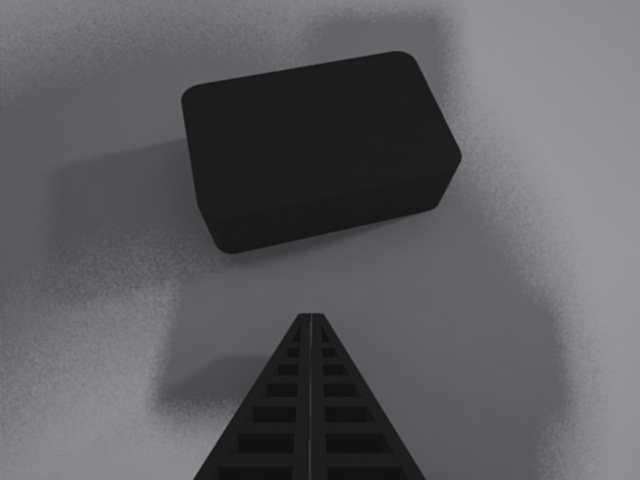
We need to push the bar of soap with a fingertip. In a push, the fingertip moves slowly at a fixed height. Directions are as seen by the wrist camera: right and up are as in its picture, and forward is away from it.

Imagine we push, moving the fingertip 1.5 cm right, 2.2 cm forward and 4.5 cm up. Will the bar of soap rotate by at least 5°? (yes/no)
yes
